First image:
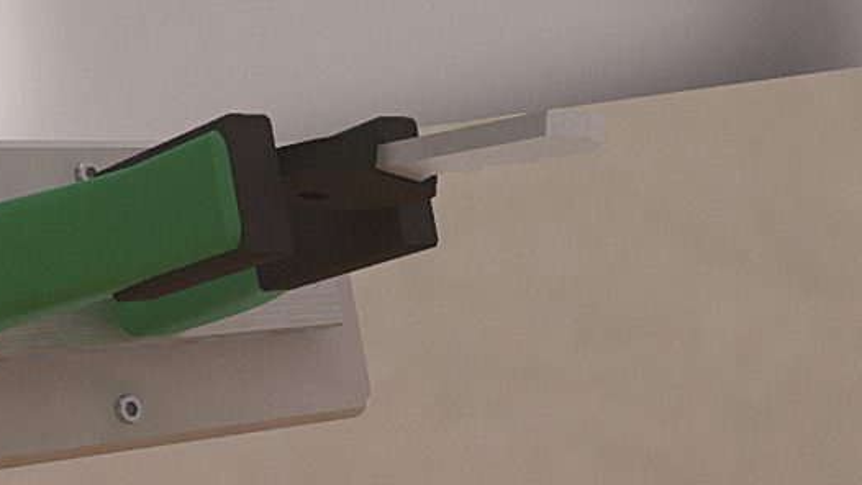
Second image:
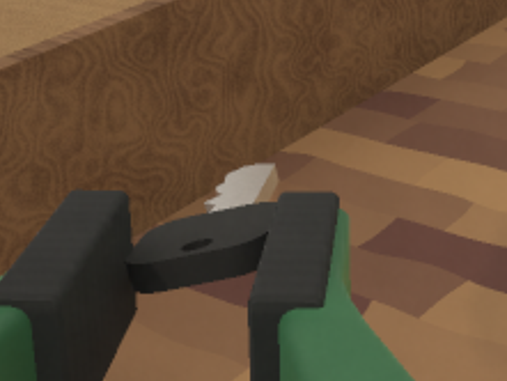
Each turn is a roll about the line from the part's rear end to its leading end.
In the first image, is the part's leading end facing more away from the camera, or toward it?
Toward
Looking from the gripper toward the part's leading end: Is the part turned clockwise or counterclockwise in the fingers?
Counterclockwise
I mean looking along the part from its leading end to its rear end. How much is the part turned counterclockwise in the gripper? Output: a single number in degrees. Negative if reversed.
-12
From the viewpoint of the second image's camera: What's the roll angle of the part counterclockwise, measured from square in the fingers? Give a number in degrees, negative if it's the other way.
12
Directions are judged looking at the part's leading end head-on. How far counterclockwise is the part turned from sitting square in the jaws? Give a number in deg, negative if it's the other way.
-12
